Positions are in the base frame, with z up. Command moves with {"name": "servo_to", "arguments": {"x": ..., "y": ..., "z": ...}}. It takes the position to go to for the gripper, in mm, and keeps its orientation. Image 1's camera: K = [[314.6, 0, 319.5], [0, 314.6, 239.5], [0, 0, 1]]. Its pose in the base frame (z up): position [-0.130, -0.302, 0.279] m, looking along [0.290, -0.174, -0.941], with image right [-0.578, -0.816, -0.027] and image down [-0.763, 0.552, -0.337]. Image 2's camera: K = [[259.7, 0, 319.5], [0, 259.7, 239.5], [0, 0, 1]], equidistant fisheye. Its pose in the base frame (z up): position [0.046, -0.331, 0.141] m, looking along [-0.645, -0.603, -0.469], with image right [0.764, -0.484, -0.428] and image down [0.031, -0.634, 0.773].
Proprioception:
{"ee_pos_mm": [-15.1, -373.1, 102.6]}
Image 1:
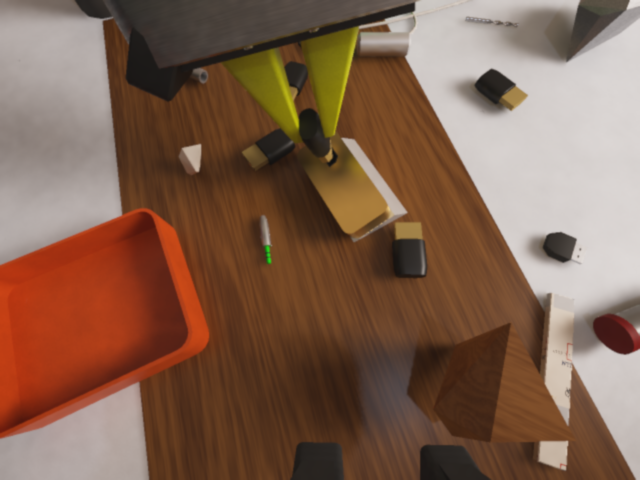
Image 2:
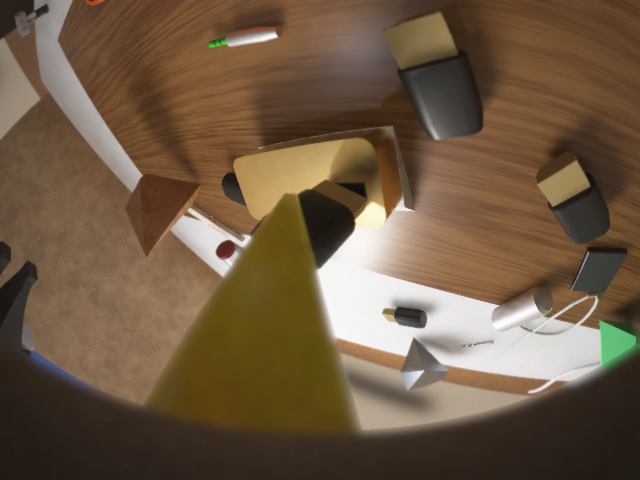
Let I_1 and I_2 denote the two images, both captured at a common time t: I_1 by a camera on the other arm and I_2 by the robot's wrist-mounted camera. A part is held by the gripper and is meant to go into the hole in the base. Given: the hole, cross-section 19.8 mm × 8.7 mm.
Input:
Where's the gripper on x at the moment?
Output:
-15.1 mm
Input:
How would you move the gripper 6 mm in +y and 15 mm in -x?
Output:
{"name": "servo_to", "arguments": {"x": -30.1, "y": -367.1, "z": 102.6}}
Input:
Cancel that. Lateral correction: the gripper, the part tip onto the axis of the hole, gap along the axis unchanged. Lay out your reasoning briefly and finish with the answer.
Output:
Now at [-15.1, -373.1, 102.6]
Move by [-1.5, 0.6, -0.1]
x: -15.1 - 1.5 = -16.6
y: -373.1 + 0.6 = -372.5
z: 102.6 - 0.1 = 102.5
Answer: {"name": "servo_to", "arguments": {"x": -16.6, "y": -372.5, "z": 102.5}}
